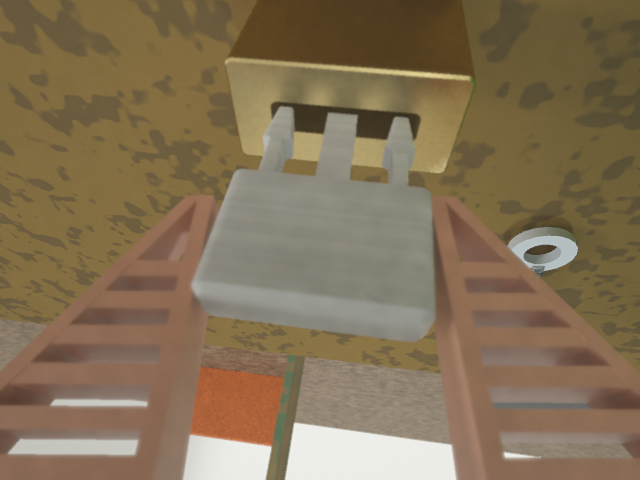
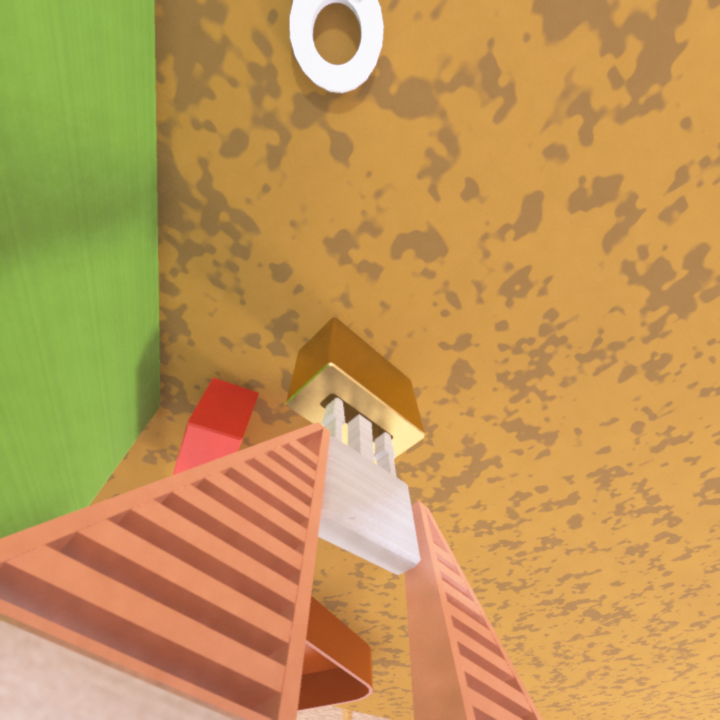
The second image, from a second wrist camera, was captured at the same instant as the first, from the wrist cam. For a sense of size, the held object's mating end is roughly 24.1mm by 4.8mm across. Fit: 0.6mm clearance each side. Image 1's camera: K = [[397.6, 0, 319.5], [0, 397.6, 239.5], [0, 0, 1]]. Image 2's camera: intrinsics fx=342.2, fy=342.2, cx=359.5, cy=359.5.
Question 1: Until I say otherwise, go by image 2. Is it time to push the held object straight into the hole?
Yes. It's lined up and straight, so push it straight in.
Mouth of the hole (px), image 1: (344, 122)
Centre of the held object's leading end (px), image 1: (342, 124)
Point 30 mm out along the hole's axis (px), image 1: (320, 270)
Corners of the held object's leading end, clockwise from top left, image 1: (279, 106), (409, 118), (404, 141), (281, 129)
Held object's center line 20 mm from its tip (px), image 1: (327, 212)
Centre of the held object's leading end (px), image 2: (359, 421)
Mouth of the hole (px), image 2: (358, 421)
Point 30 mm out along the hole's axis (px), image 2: (361, 517)
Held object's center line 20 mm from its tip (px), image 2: (361, 479)
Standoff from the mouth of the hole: 0.2 mm
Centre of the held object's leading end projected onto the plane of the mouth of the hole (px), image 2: (359, 421)
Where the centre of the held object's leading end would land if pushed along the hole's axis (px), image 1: (342, 123)
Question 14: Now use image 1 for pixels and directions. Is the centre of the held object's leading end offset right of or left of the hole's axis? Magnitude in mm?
0.2 mm left
